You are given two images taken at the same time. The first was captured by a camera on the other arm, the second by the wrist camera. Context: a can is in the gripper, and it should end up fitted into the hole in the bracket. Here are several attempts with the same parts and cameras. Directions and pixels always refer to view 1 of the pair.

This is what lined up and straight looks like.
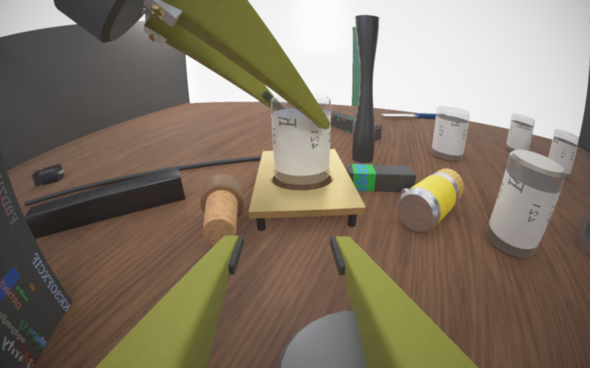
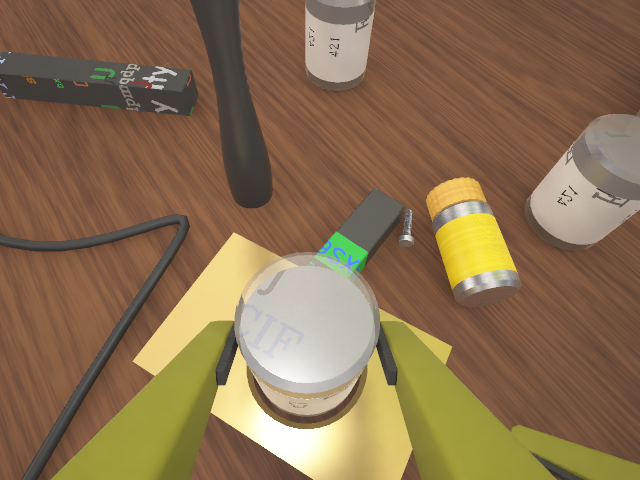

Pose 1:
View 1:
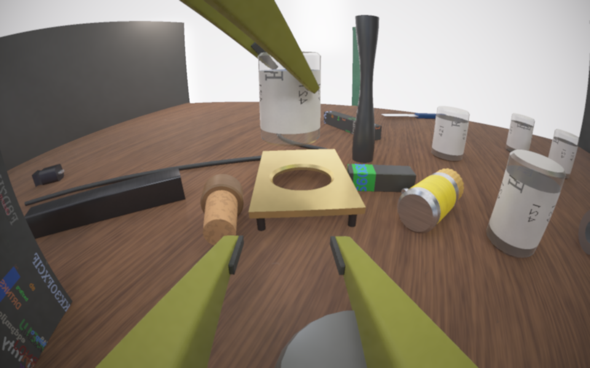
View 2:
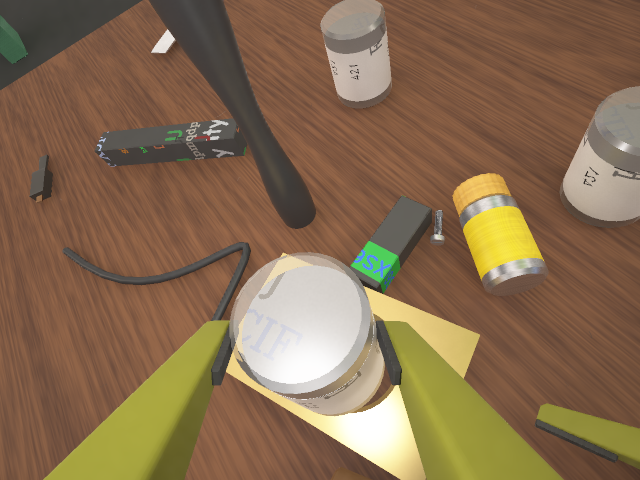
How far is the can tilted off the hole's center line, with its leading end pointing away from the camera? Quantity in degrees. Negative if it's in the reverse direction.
+1.0

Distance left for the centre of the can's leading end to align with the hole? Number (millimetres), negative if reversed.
-7.2

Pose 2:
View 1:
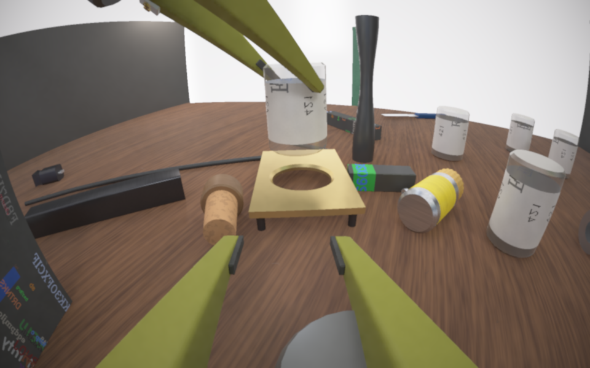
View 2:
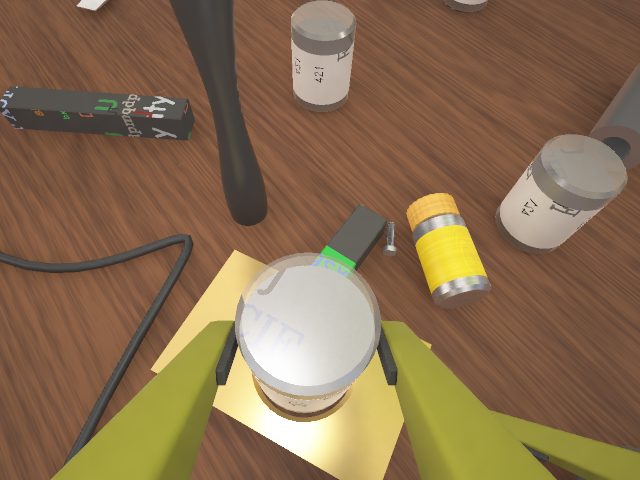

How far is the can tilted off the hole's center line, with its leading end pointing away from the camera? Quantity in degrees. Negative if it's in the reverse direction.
+2.0

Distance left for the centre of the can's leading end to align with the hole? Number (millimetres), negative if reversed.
-2.3

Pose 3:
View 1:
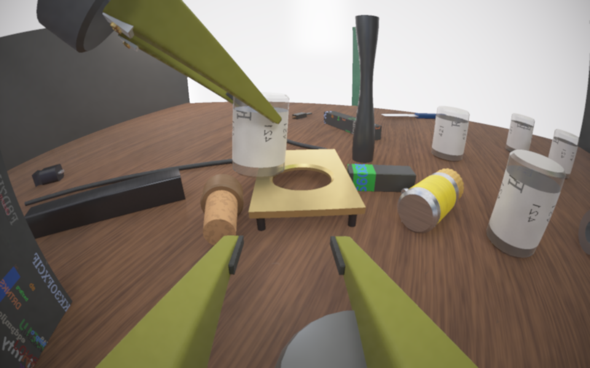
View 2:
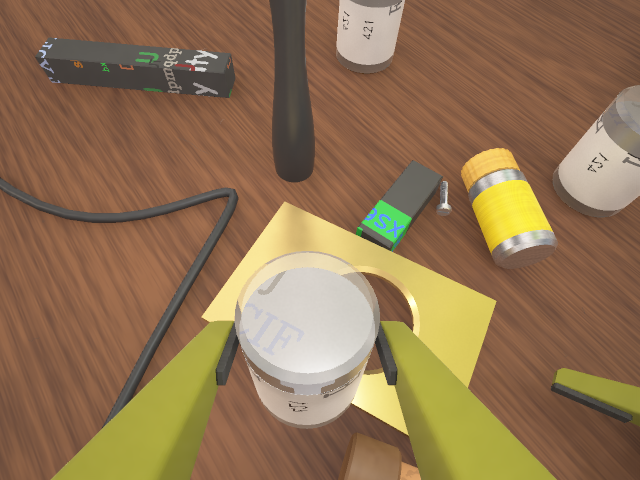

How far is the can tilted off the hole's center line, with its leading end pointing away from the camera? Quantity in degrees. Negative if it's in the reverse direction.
-2.9

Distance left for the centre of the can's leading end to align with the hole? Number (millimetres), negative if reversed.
-30.7
